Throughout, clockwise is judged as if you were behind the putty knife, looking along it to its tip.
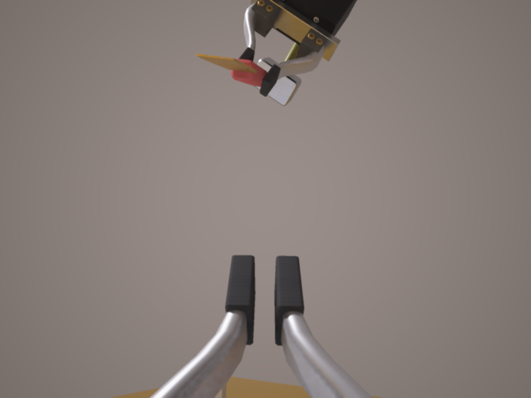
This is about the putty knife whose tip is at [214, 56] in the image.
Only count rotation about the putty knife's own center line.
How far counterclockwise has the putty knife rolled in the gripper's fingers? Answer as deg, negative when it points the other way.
-23.9

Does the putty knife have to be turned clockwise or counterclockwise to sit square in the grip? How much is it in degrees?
Counterclockwise, 23.9 deg
